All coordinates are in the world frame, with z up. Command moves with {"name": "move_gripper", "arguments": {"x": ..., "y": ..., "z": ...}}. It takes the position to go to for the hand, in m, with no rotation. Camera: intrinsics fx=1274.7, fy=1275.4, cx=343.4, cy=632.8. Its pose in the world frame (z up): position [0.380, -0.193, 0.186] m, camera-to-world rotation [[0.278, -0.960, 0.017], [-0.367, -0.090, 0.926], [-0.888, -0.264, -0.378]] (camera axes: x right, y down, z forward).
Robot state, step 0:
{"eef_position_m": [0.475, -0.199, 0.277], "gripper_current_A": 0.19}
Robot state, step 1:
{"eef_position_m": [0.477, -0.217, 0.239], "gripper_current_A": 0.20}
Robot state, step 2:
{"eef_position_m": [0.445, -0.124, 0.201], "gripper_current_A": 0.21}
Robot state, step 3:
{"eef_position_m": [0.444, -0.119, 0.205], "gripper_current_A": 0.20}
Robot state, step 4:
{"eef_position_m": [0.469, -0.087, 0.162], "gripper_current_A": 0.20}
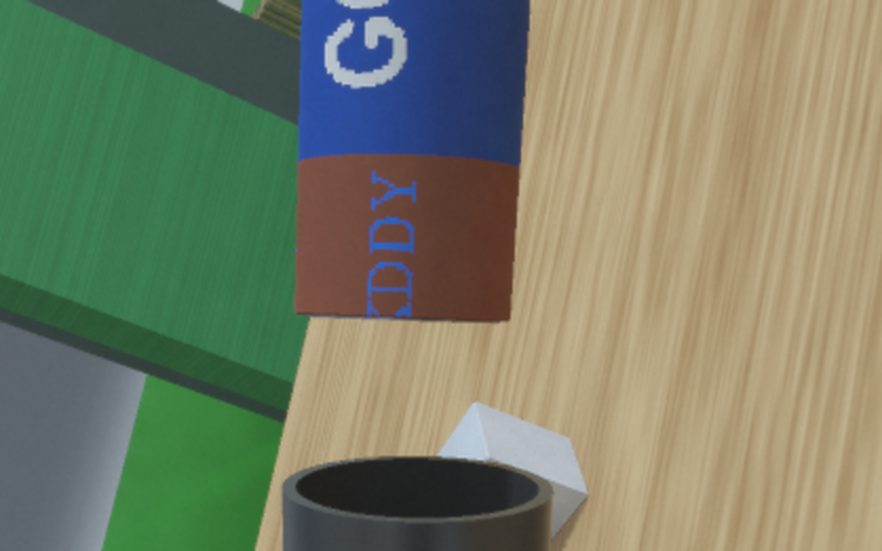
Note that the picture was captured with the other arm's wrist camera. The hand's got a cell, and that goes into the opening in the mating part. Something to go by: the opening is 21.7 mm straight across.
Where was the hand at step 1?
[0.477, -0.217, 0.239]
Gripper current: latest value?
0.20 A
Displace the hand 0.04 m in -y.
{"name": "move_gripper", "arguments": {"x": 0.469, "y": -0.127, "z": 0.162}}
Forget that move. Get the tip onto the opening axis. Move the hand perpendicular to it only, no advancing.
{"name": "move_gripper", "arguments": {"x": 0.464, "y": -0.101, "z": 0.165}}
